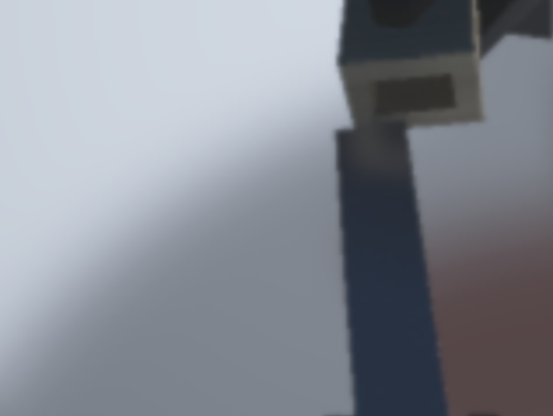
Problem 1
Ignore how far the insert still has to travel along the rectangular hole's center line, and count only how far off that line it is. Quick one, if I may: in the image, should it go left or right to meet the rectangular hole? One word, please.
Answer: right
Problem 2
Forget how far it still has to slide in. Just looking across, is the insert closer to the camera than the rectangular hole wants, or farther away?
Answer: farther away
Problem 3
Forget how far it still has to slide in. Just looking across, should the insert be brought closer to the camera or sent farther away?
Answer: closer
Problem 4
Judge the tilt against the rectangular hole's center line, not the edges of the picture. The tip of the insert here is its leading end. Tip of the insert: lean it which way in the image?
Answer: Right
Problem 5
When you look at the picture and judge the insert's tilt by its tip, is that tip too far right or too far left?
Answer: The tip is too far left.
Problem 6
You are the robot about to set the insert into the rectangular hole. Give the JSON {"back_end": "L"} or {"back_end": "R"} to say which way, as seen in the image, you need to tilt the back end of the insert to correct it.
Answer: {"back_end": "L"}
